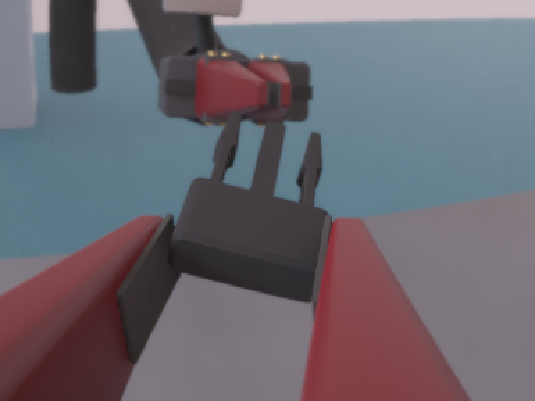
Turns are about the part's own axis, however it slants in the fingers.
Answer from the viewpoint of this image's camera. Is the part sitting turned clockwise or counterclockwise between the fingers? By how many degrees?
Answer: 18 degrees clockwise
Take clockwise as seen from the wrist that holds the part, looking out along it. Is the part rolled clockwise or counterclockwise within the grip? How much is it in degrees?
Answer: 18 degrees clockwise
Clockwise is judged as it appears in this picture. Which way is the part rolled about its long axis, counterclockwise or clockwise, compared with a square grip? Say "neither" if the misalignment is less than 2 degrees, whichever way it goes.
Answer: Clockwise
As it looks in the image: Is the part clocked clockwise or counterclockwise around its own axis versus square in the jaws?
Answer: Clockwise
